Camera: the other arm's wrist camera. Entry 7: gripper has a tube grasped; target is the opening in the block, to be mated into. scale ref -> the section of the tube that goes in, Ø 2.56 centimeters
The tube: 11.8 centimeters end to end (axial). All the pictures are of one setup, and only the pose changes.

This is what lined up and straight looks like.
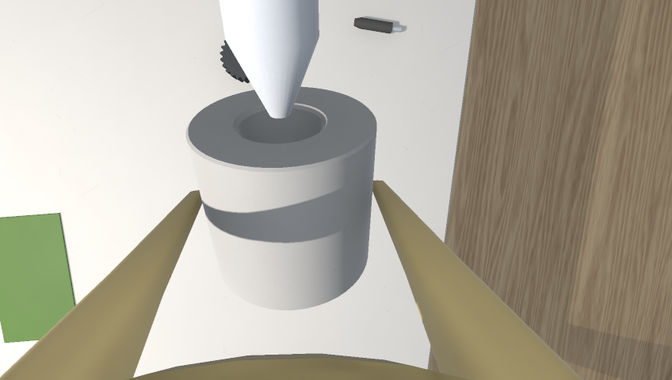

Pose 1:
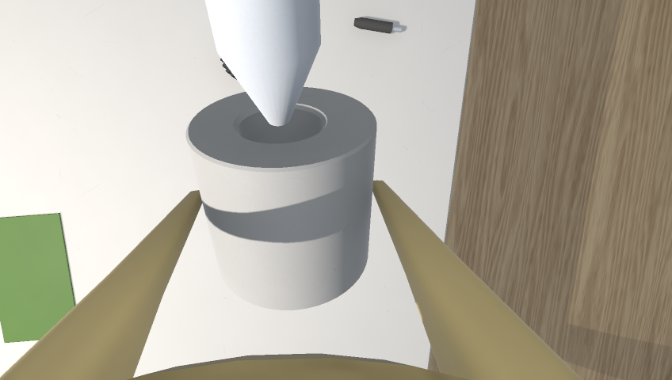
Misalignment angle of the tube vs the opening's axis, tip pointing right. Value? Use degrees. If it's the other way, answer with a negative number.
2

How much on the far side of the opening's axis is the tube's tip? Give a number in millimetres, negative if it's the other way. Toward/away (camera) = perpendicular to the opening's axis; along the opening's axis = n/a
-8

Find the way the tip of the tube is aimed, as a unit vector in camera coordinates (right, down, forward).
[0.00, 0.69, 0.72]

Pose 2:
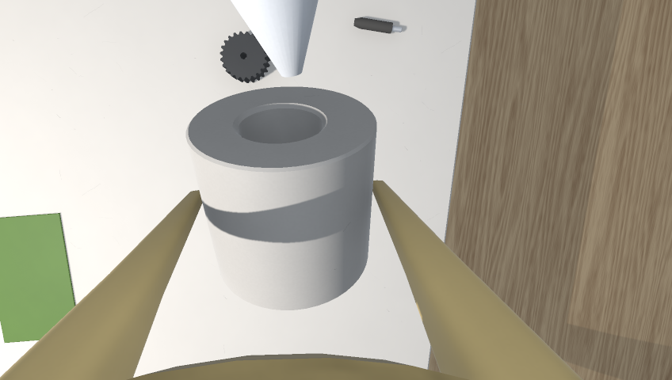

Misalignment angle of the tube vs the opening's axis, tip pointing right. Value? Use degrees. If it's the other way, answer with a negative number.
7

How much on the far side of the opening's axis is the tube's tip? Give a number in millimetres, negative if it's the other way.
4

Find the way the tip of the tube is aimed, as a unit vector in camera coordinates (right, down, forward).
[0.13, 0.83, 0.54]

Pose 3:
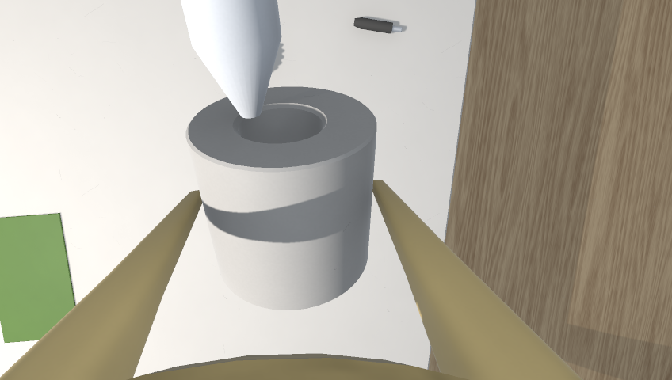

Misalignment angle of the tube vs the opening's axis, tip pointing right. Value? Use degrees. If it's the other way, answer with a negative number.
2

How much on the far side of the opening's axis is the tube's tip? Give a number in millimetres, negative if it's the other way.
6

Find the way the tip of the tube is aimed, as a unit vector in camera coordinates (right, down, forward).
[0.04, 0.82, 0.56]

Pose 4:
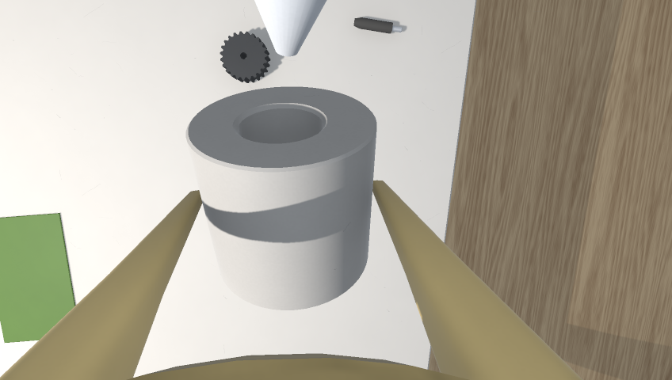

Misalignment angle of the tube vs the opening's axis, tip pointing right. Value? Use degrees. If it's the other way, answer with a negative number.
-6

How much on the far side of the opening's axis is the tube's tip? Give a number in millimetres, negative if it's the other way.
1

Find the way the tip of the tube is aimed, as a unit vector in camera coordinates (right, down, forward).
[-0.14, 0.68, 0.72]

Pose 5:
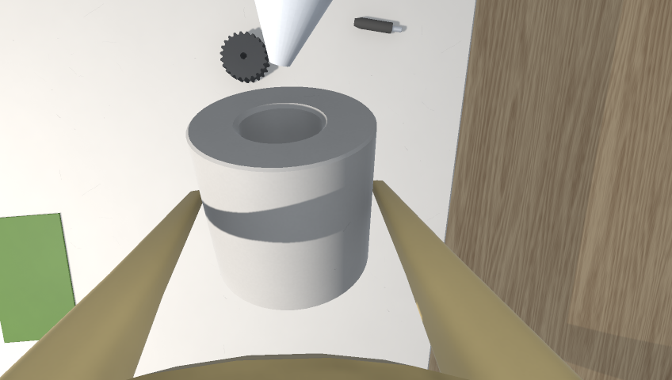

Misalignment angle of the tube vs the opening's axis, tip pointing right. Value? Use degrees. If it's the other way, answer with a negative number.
-14

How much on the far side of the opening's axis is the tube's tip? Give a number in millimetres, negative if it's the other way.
6

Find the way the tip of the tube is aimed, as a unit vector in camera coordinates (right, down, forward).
[-0.23, 0.86, 0.45]

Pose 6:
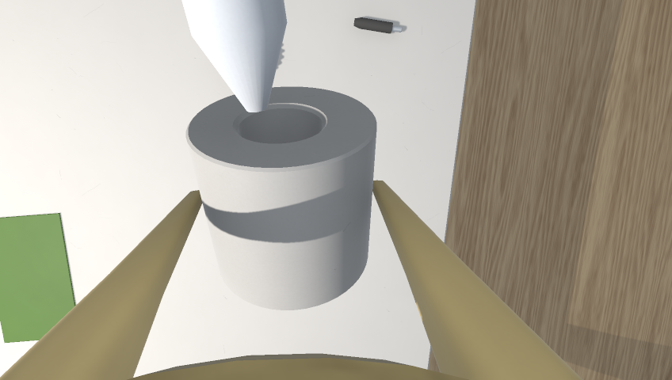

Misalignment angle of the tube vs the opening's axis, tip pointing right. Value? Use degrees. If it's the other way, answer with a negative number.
5

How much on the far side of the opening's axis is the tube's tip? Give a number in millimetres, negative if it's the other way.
-1

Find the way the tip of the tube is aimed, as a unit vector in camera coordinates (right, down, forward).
[0.09, 0.83, 0.55]

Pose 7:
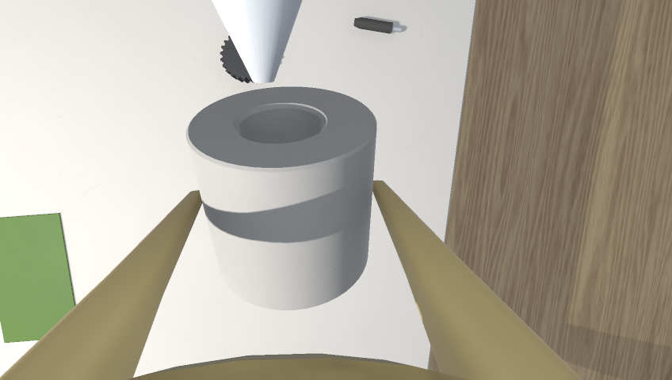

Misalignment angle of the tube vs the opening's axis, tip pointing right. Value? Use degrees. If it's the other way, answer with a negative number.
-2

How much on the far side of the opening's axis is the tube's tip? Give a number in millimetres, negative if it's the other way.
4

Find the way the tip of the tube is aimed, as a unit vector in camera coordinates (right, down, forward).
[-0.01, 0.90, 0.43]
